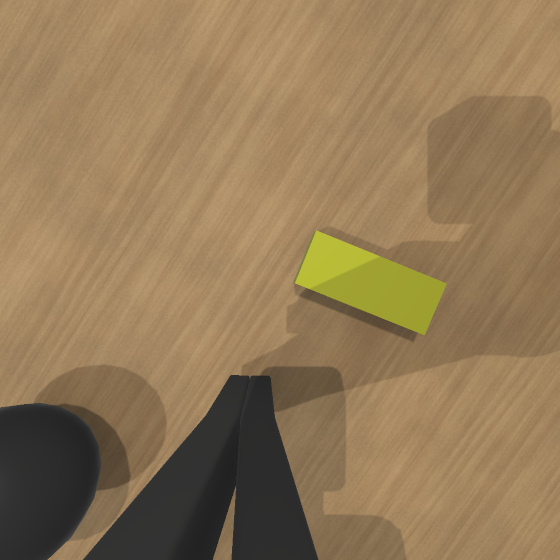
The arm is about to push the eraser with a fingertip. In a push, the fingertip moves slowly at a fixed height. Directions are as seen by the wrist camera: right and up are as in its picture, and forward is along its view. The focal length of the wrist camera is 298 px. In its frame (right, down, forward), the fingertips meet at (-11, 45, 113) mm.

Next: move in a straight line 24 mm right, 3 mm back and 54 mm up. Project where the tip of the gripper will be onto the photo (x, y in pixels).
(313, 255)

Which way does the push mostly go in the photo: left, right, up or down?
up

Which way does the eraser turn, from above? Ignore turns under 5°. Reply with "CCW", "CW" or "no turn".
CW
